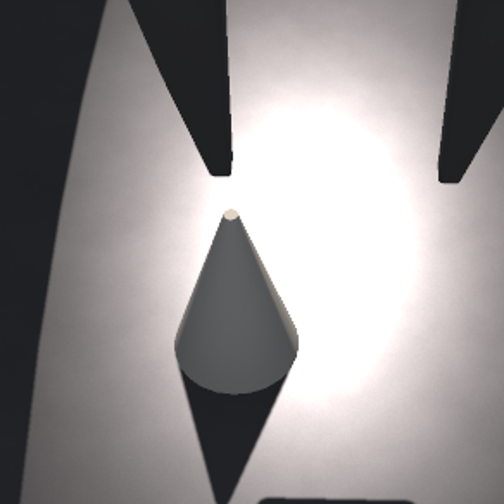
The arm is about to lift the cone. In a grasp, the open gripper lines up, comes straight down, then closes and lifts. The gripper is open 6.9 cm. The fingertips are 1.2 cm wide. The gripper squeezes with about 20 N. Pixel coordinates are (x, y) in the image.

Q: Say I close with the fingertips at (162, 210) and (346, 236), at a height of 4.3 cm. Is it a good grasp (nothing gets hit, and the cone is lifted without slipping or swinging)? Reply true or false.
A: false
